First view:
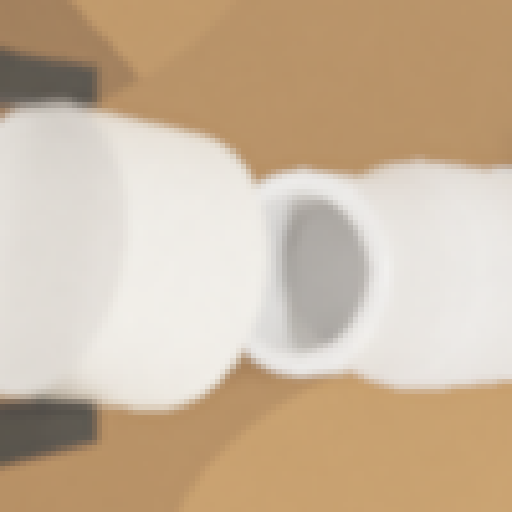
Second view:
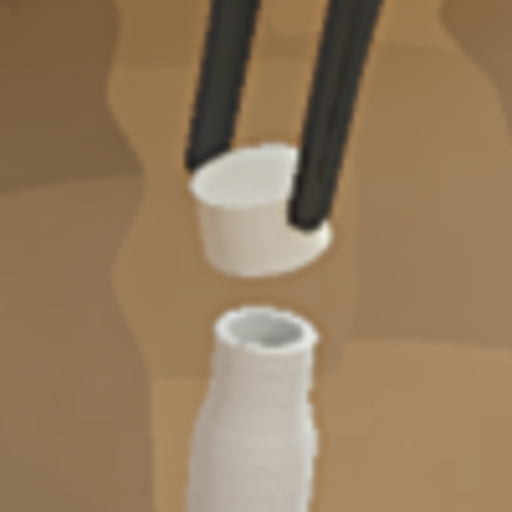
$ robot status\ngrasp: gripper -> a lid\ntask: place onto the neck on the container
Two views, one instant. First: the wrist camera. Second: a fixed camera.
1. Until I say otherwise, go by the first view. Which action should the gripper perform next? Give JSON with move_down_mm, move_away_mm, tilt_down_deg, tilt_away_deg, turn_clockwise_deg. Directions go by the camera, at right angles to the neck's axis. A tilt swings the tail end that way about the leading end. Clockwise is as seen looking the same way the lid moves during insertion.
{"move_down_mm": 0.0, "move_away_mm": -1.8, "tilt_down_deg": 6, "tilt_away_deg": -14, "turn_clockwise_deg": 0}
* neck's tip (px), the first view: x=297, y=272
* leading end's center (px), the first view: x=170, y=270
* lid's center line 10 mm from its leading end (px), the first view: x=76, y=254
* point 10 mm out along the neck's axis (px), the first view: x=239, y=271
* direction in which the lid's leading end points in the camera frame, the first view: [0.60, 0.15, 0.78]
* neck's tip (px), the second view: x=265, y=329
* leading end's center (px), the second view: x=267, y=245
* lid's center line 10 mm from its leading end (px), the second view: x=259, y=198
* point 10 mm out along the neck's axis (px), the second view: x=270, y=281
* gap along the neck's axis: 17.9 mm
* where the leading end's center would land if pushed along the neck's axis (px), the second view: x=258, y=332
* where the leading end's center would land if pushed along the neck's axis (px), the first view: x=280, y=272
